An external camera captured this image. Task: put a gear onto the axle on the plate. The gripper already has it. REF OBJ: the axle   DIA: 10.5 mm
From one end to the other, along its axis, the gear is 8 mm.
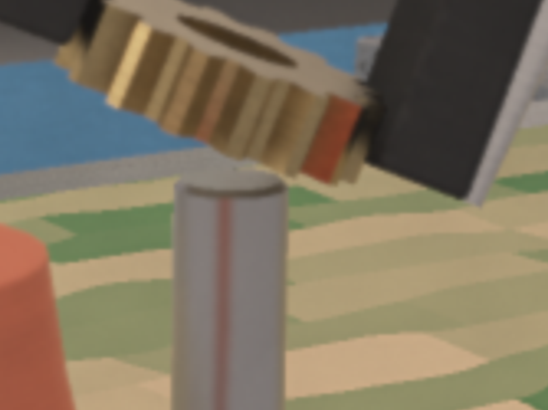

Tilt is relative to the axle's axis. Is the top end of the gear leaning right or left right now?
Right
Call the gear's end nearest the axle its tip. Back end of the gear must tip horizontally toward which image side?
Left
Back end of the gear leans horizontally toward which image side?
Right
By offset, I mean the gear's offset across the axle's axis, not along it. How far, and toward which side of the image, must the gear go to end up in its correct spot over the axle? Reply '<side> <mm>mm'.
right 2.4mm
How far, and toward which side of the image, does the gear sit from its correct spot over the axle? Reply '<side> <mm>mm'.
left 2.4mm
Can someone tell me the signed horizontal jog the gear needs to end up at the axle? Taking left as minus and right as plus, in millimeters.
+2.4 mm
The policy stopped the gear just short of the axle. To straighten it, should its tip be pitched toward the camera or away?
Its tip should be pitched away from the camera.
